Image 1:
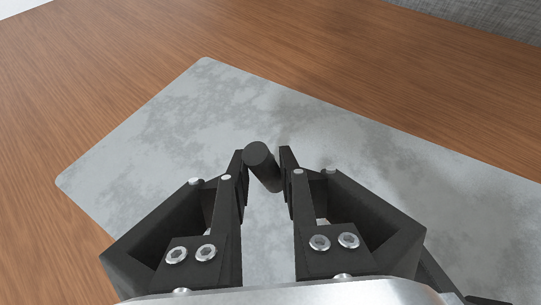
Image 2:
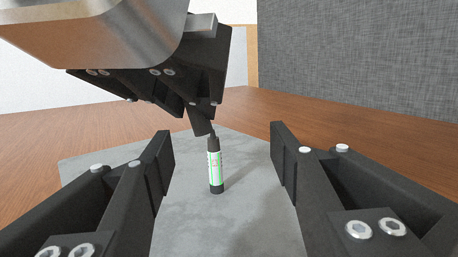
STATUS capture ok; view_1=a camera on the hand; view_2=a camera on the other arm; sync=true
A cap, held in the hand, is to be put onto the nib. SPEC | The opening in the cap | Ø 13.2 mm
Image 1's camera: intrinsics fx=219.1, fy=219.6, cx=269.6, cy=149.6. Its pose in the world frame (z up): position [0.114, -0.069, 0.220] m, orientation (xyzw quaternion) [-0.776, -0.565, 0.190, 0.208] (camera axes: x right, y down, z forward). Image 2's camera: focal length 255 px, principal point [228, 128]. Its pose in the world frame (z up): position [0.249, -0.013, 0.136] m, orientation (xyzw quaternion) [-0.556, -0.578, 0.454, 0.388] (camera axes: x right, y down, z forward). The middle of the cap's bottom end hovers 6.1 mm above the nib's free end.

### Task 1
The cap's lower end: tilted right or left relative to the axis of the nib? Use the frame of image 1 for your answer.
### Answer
right

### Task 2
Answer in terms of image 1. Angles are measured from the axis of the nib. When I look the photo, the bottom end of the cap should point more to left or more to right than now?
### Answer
left

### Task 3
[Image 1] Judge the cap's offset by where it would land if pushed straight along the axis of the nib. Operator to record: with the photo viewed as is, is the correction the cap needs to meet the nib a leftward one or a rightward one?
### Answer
Leftward

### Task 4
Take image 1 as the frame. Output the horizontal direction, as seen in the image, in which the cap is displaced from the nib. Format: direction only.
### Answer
right

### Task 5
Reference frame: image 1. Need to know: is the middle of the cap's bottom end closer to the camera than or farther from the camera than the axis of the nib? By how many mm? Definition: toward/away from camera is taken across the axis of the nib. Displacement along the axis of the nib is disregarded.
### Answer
30.0 mm closer
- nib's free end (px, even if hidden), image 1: [267, 153]
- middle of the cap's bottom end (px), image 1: [275, 182]
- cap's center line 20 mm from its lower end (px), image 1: [267, 171]
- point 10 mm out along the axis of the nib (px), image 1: [266, 146]
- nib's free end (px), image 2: [212, 129]
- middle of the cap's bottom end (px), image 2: [204, 133]
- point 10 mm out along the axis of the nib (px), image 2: [211, 119]
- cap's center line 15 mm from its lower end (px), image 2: [198, 116]
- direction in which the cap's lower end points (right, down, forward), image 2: [0.28, 0.94, 0.20]
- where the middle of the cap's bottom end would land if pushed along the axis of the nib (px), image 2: [204, 140]
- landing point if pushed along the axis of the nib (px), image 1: [276, 186]

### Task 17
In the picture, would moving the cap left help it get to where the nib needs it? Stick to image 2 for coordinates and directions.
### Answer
No

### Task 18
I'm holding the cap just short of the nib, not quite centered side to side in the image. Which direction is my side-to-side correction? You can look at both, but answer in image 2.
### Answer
Rightward.
